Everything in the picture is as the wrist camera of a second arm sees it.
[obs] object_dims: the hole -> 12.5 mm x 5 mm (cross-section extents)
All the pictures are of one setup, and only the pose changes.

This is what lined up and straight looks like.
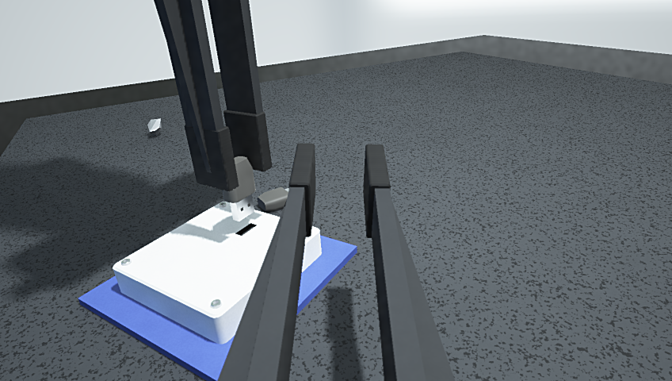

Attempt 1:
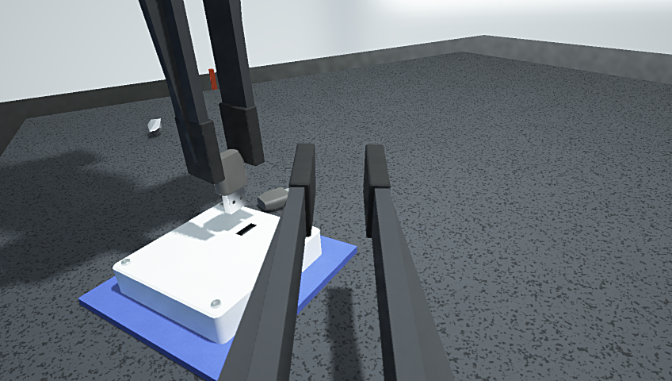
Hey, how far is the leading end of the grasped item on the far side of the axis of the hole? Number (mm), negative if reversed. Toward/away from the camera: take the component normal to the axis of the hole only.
3.3

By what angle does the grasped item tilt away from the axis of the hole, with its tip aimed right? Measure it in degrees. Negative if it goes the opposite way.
1

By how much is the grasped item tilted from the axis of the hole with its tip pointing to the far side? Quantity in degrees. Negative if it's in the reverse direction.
1

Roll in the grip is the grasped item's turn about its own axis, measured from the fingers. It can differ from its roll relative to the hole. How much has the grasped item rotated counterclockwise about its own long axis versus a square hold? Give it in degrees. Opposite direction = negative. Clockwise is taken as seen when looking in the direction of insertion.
8
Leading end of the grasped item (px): [236, 208]

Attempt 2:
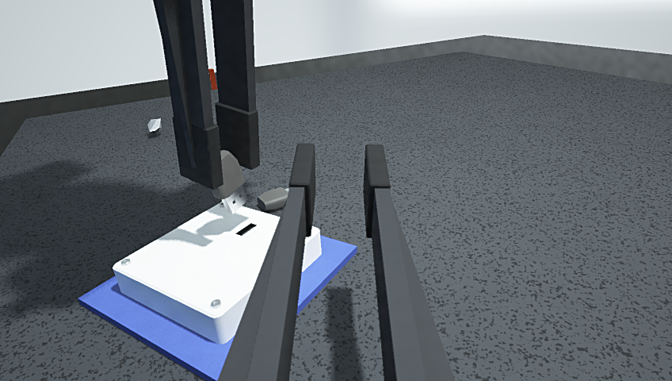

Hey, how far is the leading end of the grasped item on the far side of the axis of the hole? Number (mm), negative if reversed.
2.4

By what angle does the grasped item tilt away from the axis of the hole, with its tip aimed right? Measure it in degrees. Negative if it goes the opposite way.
10

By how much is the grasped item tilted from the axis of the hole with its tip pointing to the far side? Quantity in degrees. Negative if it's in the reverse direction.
10

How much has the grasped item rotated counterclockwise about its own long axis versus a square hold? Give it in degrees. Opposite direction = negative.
0
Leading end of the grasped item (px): [237, 206]

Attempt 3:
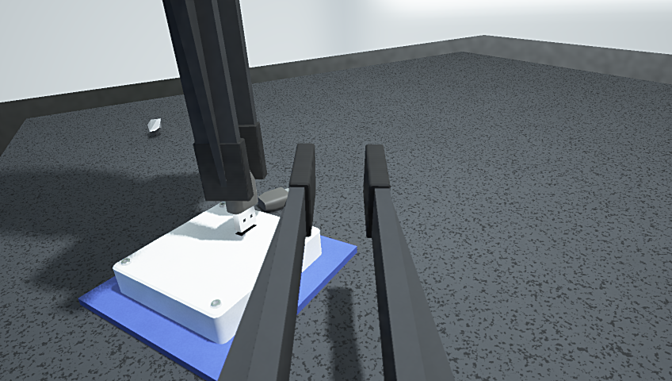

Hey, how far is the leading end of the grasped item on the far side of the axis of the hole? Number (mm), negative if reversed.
0.2

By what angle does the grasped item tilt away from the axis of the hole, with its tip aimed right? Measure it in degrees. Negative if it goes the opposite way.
-1

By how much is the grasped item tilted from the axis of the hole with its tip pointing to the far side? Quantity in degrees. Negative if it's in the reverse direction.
0

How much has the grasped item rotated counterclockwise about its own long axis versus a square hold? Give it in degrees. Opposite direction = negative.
-25
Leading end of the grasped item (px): [246, 226]

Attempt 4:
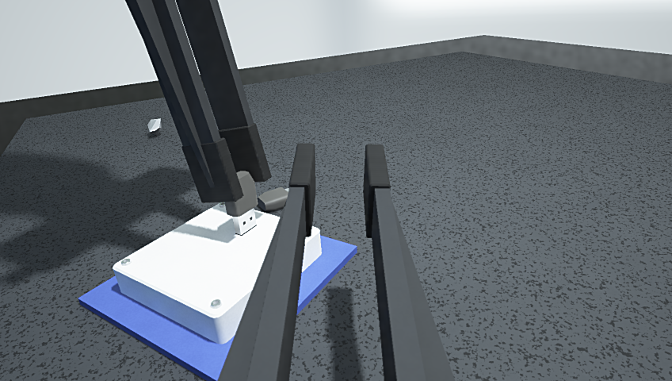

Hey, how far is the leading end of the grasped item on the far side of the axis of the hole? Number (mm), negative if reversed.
0.2

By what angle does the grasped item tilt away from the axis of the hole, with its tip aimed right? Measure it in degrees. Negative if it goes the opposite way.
0

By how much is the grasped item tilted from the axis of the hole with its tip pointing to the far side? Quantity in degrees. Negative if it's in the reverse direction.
0

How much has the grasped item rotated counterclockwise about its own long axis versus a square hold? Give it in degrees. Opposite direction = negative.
-7
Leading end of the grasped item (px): [246, 228]

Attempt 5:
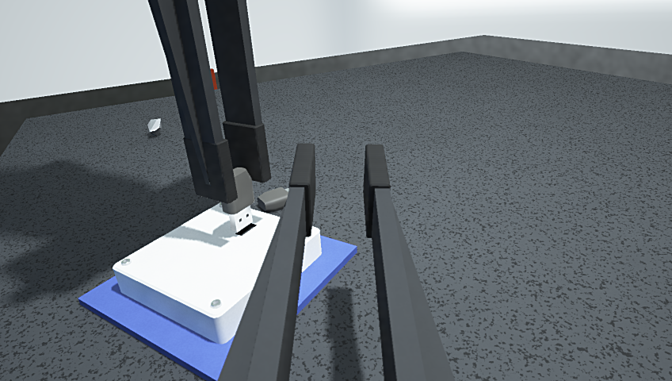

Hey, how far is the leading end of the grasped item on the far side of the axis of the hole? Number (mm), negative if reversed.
-1.6

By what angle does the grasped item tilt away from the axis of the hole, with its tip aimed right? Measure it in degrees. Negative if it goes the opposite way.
-1

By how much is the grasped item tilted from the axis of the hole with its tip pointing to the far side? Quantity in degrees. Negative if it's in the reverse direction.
2

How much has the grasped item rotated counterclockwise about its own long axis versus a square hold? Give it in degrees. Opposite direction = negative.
0
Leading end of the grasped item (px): [242, 225]

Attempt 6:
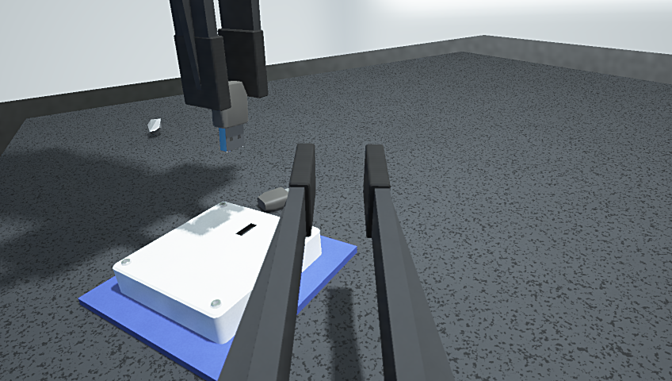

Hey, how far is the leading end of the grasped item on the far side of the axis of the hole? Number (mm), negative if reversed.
-2.2

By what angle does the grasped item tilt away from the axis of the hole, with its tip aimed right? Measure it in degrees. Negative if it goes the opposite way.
-6

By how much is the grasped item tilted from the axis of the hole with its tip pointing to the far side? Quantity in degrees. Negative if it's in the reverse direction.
-2

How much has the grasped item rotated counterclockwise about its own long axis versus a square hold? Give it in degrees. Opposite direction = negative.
0
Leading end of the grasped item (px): [232, 148]

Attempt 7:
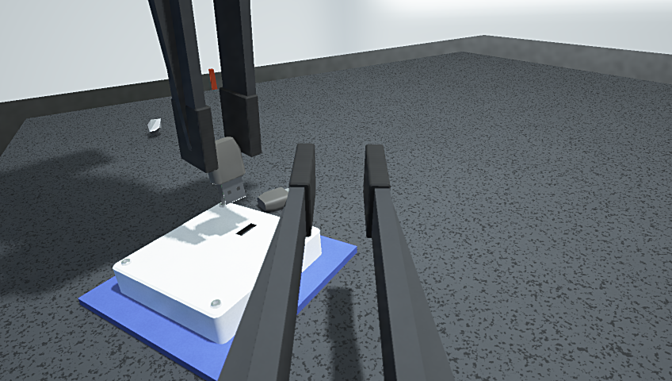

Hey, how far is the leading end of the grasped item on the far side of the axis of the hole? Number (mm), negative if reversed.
-3.5

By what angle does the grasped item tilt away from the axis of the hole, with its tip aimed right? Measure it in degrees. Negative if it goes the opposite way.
3

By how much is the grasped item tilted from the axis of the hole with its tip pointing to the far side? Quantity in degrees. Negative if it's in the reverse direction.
-4

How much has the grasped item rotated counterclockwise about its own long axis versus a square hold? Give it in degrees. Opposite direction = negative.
0
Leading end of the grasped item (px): [234, 199]
